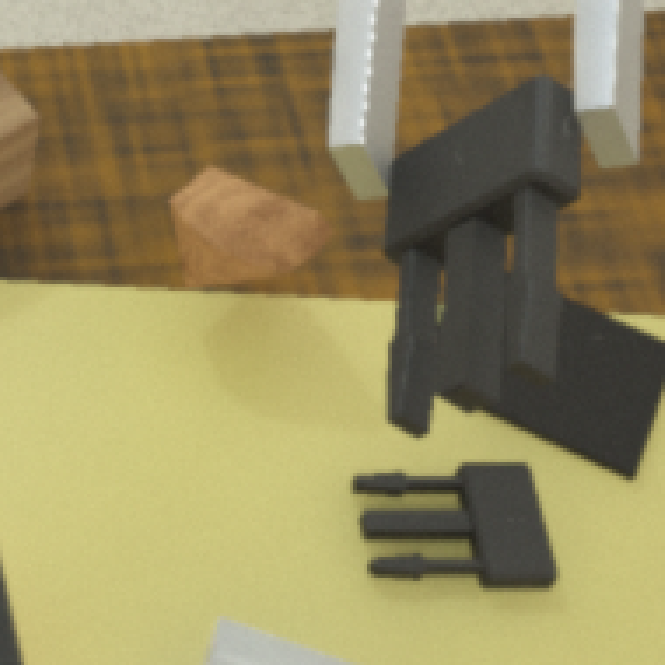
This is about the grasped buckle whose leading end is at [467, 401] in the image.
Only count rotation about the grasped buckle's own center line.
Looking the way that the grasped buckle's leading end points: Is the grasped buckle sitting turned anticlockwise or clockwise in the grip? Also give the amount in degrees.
Clockwise, 29°
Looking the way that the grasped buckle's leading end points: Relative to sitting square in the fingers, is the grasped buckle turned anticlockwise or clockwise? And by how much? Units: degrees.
Clockwise, 29°
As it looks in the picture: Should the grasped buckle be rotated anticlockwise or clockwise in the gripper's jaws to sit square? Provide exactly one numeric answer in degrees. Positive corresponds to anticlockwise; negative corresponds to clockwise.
-29
